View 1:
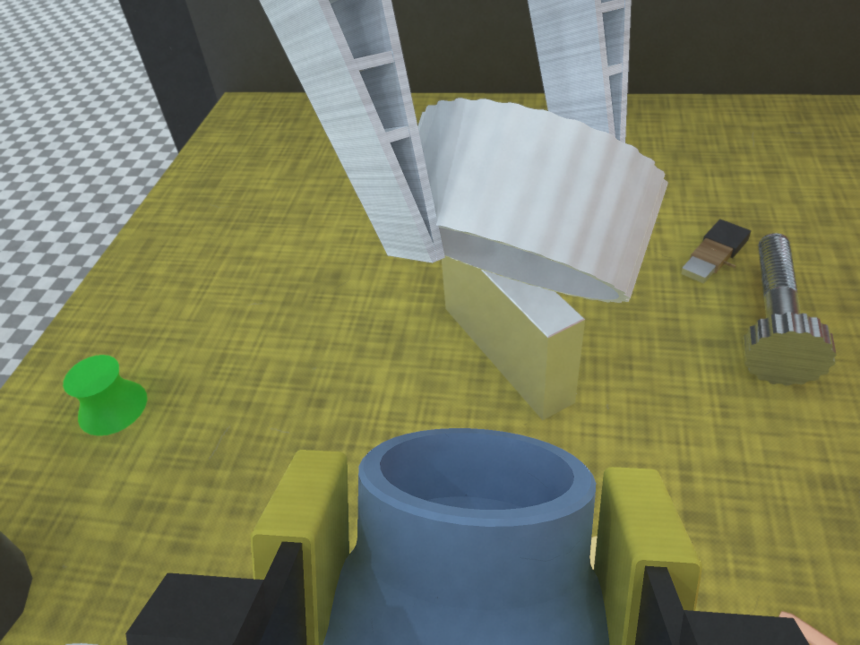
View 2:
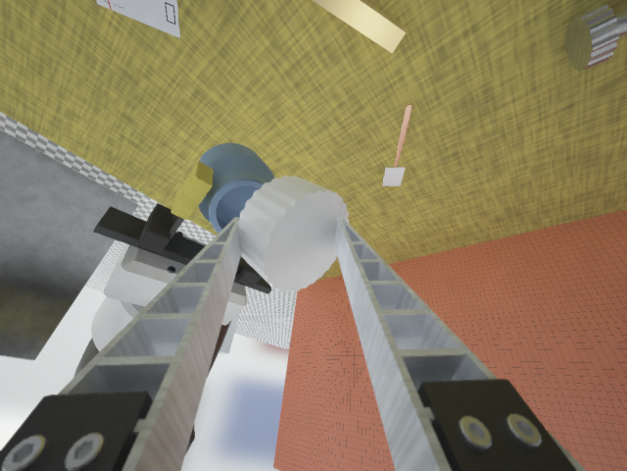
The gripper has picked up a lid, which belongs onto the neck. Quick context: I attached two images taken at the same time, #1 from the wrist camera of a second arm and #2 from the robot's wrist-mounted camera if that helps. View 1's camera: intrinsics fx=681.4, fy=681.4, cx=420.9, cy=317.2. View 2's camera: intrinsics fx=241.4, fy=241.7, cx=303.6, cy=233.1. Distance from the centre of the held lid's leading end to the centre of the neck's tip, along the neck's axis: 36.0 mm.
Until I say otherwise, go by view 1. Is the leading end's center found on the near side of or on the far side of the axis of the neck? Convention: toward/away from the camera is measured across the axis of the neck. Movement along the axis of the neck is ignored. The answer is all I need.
Far side
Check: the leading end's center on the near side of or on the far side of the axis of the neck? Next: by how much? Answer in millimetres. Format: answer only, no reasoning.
Far side, 15 mm
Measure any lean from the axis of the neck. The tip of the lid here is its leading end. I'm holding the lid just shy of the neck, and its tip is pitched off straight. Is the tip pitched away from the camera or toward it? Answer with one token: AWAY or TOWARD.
TOWARD
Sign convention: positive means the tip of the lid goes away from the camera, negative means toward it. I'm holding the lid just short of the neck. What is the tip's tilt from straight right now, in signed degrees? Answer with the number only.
-13
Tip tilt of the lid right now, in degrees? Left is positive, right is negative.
+15°
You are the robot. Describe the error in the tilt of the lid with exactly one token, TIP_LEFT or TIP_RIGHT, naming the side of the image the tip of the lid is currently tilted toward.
TIP_LEFT
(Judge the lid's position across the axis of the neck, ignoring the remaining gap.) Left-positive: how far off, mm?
-3 mm
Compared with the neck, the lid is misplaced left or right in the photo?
Right
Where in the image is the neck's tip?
(475, 466)
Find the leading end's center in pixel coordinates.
(504, 263)
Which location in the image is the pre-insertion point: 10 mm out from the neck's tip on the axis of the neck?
(478, 413)
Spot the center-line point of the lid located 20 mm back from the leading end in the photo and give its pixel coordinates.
(537, 165)
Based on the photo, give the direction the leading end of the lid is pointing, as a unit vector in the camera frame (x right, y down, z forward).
[-0.32, 0.95, -0.01]
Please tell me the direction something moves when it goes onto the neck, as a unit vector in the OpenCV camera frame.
[-0.03, 0.98, 0.18]
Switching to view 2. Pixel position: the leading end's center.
(281, 224)
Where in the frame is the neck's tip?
(246, 213)
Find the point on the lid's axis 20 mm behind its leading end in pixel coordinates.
(308, 242)
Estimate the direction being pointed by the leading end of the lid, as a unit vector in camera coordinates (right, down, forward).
[-0.65, -0.42, 0.64]
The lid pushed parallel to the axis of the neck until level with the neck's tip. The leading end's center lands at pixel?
(264, 197)
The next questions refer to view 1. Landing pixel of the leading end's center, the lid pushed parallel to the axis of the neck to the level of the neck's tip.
(495, 439)
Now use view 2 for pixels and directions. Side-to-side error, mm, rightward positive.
15 mm
